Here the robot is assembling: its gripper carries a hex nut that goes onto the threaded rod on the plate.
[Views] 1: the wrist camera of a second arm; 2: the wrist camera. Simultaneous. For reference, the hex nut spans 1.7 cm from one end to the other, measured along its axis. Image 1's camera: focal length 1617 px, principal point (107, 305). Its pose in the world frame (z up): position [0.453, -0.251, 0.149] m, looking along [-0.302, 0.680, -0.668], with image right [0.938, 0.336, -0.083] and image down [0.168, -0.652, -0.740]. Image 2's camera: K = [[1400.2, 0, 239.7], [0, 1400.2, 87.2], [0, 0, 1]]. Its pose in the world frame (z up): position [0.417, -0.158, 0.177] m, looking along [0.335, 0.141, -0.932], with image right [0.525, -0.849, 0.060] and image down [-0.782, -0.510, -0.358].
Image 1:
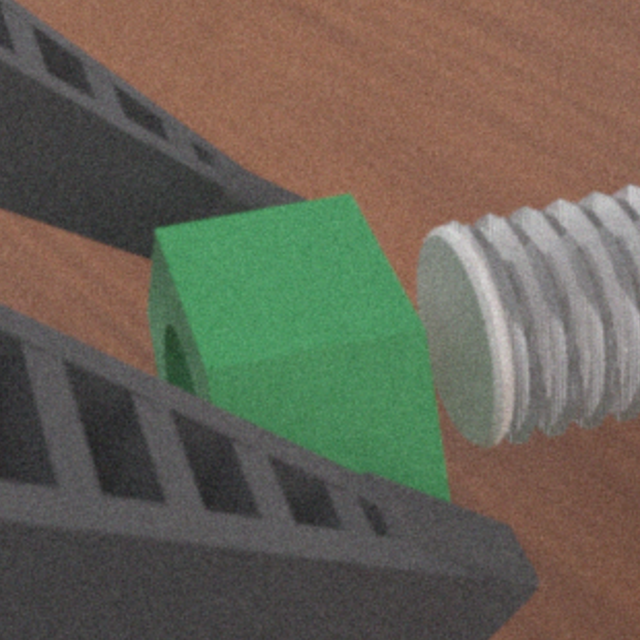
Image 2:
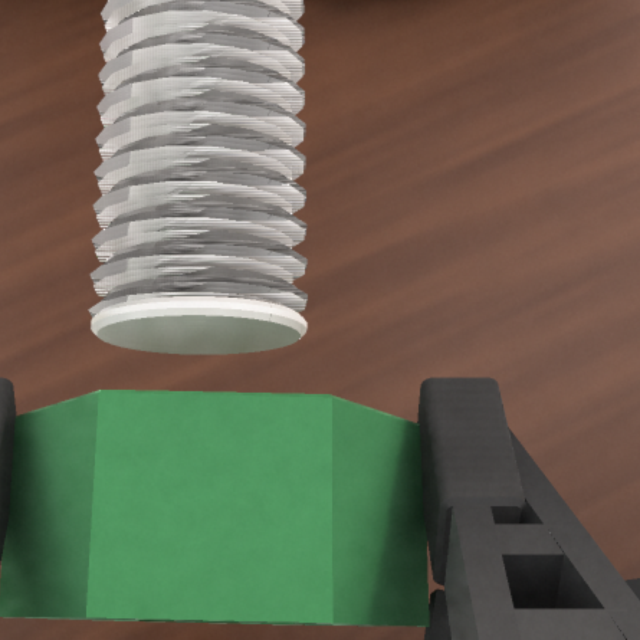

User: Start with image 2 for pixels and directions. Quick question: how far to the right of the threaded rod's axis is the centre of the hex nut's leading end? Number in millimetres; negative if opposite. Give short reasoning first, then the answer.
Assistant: Leading end at (218, 419), threaded rod at (199, 336)
Gap along the axis ≈ 6.7 mm
Pushed straight on, it lands at (219, 345)
Its miss has a component of 20.2 px to the right
Scale that way ≈ 11.08 px/mm
Offset = 20.2 / 11.08 = 1.8 mm
So: 1.8
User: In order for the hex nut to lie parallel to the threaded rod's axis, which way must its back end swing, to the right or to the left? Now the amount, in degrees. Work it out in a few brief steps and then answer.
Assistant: Leading end at (218, 419)
10 mm back along its center line: (215, 536)
If it were straight, that would be at (217, 536)
The difference has a component of 1.9 px to the left
At about 11.44 px/mm, that's 1.9 / 11.44 = 0.2 mm
Its back end leans asin(0.2 / 10) = 1° that way, so its leading end points to the right
So: Right, 1°
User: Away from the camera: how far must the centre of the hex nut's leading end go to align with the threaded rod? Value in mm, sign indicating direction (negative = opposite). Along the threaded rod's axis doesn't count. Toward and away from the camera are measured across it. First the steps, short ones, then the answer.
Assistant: Image 2: leading end at (218, 419), threaded rod at (199, 336)
Image 1: leading end at (384, 405), threaded rod at (453, 339)
Let g be the gap along the axis, d the offset away from image 2's camera, and s the offset to the right in image 2
s ≈ 1.8 mm
In image 2 it looks 7.4 mm out along the axis: 0.98 g + 0.19 d = 7.4
In image 1 it looks 4.3 mm across the axis (down is positive): 0.72 d + 0.69 s = 4.3
Solving: g = 6.7 mm, d = 4.2 mm
So: -4.2
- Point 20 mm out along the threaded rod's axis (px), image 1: (226, 386)
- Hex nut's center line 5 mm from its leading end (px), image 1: (327, 416)
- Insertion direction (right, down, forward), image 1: [0.98, -0.20, 0.10]
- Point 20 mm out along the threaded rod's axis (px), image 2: (195, 574)
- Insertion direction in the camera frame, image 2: [0.00, -0.93, 0.36]
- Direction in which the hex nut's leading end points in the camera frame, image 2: [0.02, -0.93, 0.36]
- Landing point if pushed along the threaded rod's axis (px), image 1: (459, 389)
